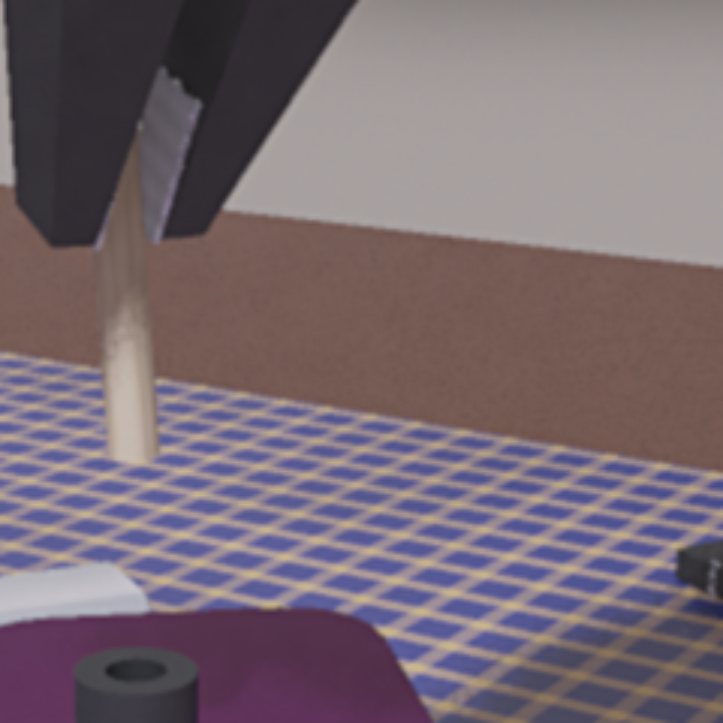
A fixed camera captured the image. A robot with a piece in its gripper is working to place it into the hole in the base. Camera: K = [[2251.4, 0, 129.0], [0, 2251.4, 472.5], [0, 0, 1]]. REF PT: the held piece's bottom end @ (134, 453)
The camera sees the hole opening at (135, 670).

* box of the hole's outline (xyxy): [104, 658, 167, 682]
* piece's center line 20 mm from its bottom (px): (118, 241)
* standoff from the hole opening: 21.5 mm
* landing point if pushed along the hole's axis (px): (136, 670)
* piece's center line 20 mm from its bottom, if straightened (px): (131, 239)
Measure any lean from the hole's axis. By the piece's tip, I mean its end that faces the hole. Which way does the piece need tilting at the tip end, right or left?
Left
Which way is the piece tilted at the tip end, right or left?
Right
